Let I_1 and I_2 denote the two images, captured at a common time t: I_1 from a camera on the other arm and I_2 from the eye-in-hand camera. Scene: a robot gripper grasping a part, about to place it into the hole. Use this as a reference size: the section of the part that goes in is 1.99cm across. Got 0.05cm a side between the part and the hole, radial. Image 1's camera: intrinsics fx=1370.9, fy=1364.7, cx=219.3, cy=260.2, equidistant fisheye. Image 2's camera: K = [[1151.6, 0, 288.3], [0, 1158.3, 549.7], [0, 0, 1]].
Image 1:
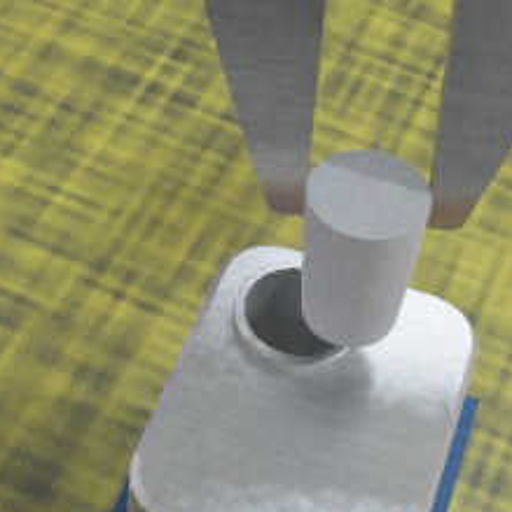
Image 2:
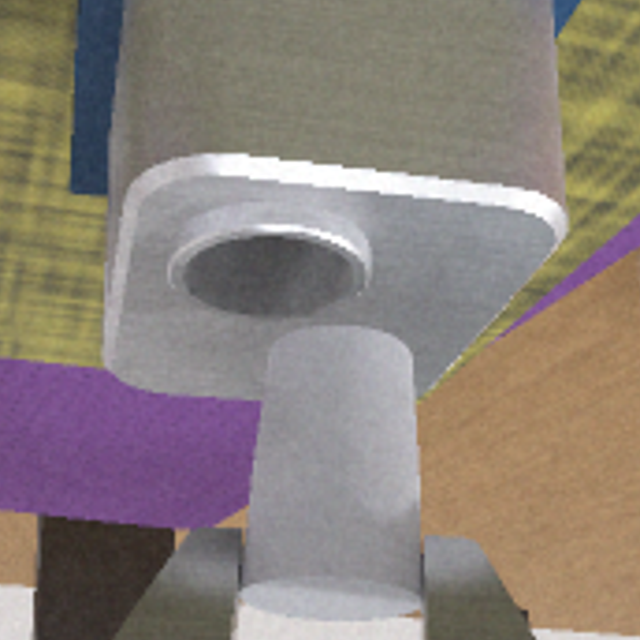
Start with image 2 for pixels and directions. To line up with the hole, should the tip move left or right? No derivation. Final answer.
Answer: left
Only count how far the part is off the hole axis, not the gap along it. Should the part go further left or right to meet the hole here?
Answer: left
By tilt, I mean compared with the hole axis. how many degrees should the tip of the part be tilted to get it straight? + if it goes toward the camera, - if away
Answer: +2.5°
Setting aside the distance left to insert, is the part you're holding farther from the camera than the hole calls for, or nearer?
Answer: Farther
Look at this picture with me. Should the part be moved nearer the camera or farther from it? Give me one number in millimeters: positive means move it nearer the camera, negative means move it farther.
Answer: +5 mm
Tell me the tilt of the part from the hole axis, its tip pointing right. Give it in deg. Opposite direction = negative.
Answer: 3.1
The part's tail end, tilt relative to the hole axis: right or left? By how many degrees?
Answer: left, 3.1 degrees
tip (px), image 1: [349, 309]
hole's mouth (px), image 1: [298, 311]
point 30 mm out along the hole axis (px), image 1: [321, 207]
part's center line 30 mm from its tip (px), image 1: [368, 195]
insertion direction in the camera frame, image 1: [-0.09, 0.62, 0.78]
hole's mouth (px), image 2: [268, 279]
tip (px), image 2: [340, 358]
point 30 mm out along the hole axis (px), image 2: [269, 519]
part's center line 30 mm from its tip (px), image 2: [330, 595]
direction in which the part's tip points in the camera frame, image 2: [0.05, -0.96, 0.28]
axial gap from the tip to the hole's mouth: 8 mm
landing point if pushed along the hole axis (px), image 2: [339, 295]
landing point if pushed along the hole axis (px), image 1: [342, 336]
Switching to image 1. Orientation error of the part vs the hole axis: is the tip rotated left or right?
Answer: right
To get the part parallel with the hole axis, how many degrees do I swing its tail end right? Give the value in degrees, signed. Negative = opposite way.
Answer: 3.4
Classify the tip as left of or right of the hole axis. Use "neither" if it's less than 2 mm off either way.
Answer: right
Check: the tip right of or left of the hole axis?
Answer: right
